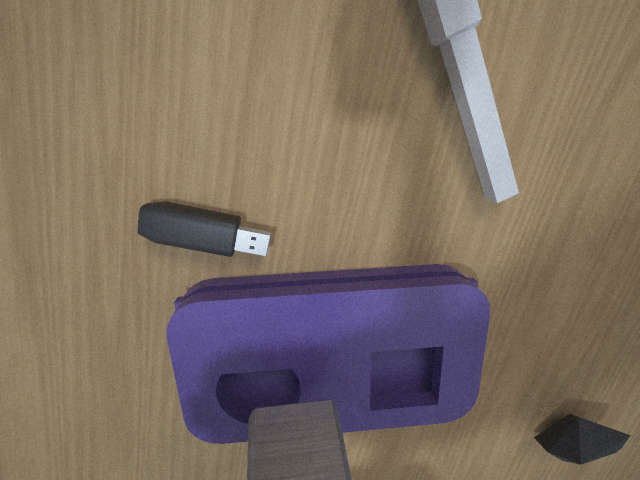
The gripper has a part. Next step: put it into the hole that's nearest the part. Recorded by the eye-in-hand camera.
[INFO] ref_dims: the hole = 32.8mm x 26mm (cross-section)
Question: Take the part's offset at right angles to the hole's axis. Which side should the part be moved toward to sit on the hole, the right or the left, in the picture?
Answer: left
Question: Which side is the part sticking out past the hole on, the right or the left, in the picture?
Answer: right
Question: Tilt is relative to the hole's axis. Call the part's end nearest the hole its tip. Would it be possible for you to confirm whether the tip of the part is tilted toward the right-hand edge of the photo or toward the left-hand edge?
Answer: It is tilted toward the left-hand edge.
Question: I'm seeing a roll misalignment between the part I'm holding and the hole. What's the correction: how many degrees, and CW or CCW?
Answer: 2° CCW
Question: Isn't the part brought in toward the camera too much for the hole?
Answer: Yes
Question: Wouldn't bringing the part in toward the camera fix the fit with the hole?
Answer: No
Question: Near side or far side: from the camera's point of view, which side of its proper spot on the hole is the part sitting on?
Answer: Near side
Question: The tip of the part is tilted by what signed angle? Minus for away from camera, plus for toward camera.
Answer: +15°
